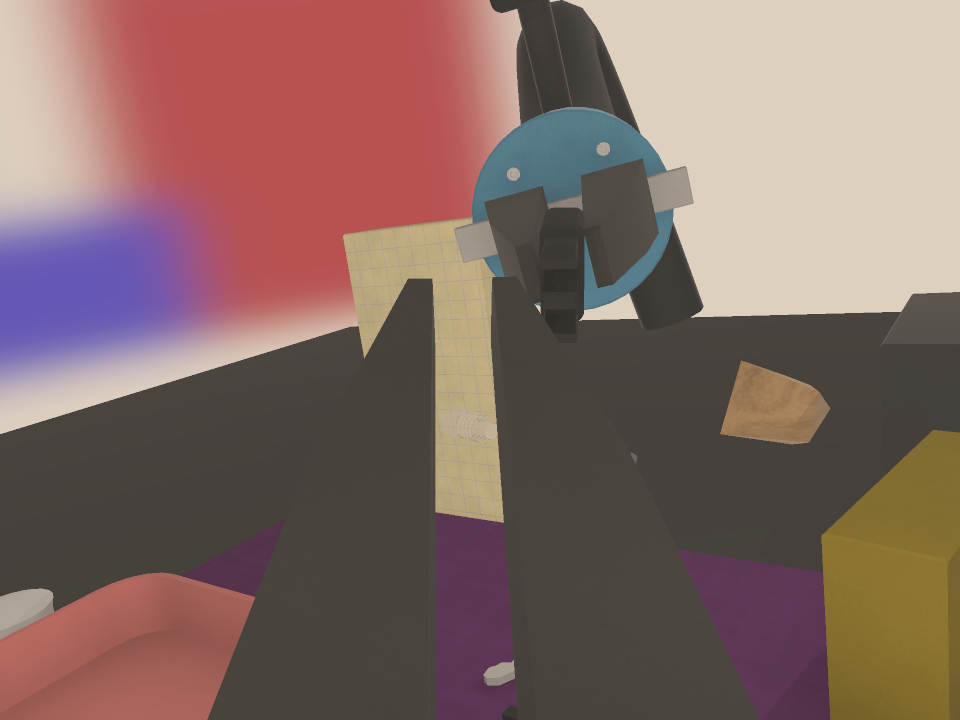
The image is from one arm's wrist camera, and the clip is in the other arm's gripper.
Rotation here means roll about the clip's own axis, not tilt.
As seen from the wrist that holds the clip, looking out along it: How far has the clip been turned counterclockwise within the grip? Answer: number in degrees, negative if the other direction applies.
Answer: 14
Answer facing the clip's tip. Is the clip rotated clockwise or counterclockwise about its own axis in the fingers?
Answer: clockwise
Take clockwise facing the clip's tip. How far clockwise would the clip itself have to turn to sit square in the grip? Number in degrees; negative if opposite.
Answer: -14
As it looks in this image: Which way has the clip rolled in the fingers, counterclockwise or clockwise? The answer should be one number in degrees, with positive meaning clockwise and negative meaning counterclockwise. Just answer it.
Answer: 14
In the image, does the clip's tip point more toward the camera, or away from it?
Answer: toward
